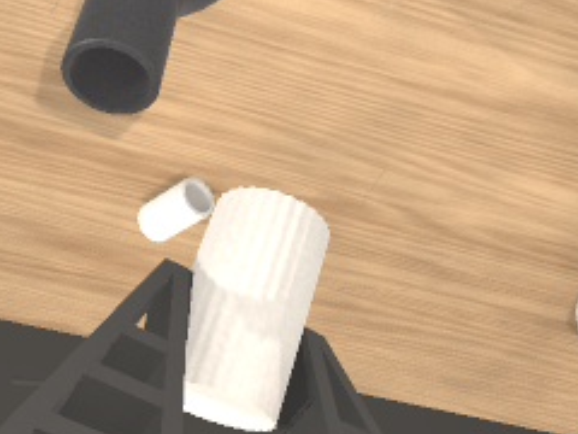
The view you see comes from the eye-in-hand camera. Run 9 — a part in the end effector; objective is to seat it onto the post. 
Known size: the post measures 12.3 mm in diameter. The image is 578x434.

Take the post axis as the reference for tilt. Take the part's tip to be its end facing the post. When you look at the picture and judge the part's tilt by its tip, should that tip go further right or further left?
The tip should go further left.
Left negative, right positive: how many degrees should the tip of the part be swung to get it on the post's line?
-10°
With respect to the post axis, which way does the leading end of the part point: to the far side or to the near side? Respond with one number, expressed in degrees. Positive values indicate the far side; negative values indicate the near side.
-9
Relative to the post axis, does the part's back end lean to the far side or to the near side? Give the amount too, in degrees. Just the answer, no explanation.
9° to the far side
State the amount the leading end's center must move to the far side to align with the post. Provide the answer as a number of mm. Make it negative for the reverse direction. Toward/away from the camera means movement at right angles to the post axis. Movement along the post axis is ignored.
-18
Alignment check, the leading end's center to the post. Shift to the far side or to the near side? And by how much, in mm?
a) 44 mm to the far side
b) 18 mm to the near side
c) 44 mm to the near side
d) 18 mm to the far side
b
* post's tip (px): [110, 80]
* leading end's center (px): [272, 221]
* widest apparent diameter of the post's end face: 103 px
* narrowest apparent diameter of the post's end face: 71 px
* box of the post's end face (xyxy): [60, 40, 159, 115]
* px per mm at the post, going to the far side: 6.0
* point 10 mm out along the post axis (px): [91, 139]
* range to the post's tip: 8.9 cm
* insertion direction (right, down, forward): [0.10, -0.80, 0.59]
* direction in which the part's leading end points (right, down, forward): [0.30, -0.83, 0.46]
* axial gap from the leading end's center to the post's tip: 3 mm
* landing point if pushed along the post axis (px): [274, 202]
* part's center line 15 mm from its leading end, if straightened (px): [264, 312]
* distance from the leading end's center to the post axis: 30 mm
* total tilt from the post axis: 14°
